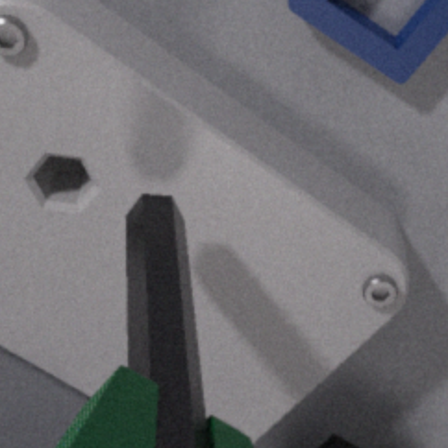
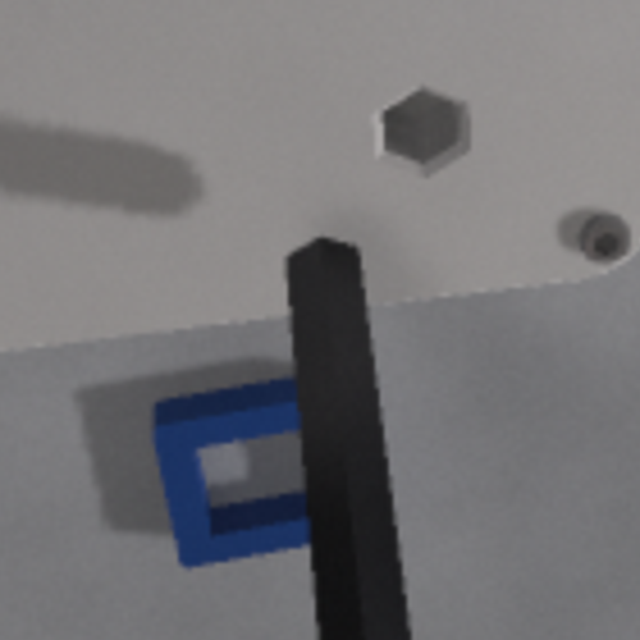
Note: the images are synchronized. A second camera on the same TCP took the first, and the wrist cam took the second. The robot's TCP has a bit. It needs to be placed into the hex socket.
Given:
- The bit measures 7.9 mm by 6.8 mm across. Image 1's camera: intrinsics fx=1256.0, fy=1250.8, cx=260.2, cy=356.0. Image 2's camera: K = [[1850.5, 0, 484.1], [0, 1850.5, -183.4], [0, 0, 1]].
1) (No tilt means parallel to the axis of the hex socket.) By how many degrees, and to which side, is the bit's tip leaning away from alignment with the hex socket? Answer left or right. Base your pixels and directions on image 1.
4 degrees, left
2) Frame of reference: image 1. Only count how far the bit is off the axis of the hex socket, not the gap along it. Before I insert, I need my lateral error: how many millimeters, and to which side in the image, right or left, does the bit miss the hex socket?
13.0 mm, right
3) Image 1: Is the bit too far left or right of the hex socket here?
right
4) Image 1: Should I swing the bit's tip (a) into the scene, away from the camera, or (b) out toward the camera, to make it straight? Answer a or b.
b
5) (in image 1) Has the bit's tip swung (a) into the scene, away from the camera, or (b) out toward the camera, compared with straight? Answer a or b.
a
